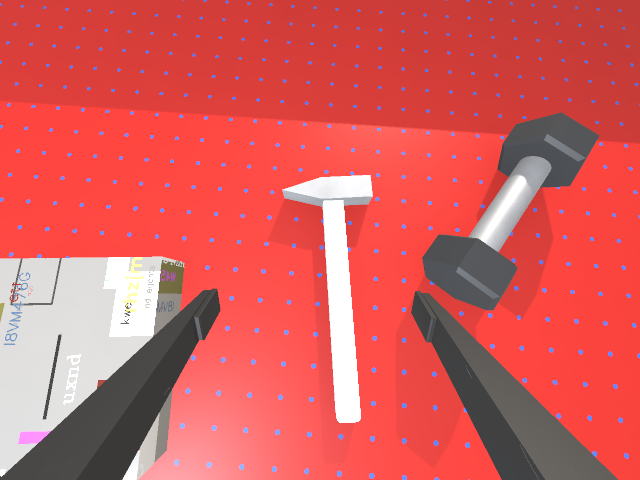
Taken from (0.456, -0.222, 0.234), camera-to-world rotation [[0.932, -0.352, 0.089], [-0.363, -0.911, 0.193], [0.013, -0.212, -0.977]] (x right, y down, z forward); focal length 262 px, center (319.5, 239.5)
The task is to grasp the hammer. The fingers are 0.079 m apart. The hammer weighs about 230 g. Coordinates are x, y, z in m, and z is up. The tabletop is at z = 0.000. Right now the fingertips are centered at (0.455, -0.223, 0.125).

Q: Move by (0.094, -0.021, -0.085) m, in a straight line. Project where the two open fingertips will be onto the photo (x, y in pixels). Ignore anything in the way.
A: (391, 278) and (496, 279)

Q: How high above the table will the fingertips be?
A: 0.039 m

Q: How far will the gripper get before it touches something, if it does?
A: About 0.098 m

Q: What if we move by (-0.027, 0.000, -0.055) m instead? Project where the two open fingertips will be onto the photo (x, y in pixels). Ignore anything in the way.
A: (208, 315) and (339, 316)

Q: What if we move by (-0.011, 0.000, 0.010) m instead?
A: (181, 310) and (395, 312)
